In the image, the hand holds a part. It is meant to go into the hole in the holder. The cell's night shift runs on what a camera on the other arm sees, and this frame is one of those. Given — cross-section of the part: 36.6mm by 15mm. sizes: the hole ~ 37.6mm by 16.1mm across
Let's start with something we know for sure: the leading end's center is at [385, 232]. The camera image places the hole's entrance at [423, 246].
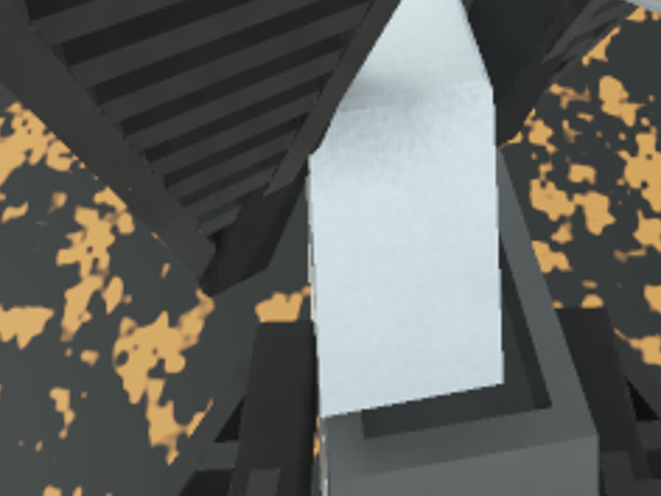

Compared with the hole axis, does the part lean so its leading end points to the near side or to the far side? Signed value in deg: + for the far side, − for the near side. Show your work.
If it were straight, the part would be seen about 51° from end-on
It's seen about 50° from end-on
Its tail end leans 51 - 50 = 1° to the near side, so its leading end points to the far side
Answer: 1

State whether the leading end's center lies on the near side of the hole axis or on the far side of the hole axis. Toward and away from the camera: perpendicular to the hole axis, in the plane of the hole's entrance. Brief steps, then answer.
Leading end at [385, 232], hole at [423, 246]
Gap along the axis ≈ 3.4 mm
Pushed straight in, it lands at [386, 265]
Its miss has a component of 16.7 px to the near side
Scale that way ≈ 7.97 px/mm
Offset = 16.7 / 7.97 = 2.1 mm
Answer: near side

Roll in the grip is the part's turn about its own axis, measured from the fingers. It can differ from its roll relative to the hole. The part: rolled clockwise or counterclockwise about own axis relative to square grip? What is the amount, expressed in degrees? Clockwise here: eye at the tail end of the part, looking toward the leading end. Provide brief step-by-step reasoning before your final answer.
Across its leading end, its midline runs from [316, 243] to [453, 221]
Square in the fingers, that would run from [324, 266] to [442, 200]
So it's rolled about 25° clockwise
Answer: 25° clockwise

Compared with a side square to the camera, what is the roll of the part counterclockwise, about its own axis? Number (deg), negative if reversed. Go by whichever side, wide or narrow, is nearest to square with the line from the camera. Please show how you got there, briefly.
Across its leading end, its midline runs from [316, 243] to [453, 221]
Square to the camera, that would run from [316, 238] to [454, 226]
So it's rolled about 5° counterclockwise
Answer: 5

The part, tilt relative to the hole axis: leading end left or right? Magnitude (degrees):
1° right
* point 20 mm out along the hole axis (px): [420, 55]
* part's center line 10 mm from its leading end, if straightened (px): [383, 134]
